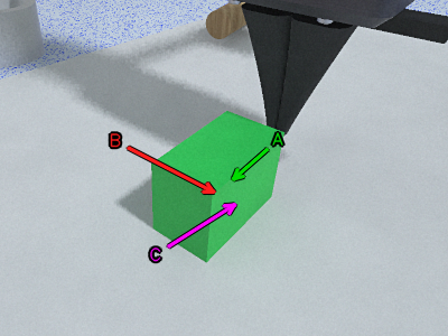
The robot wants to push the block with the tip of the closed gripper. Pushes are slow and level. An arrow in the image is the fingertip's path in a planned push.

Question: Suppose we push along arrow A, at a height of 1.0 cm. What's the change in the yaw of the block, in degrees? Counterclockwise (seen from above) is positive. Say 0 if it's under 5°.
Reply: 0
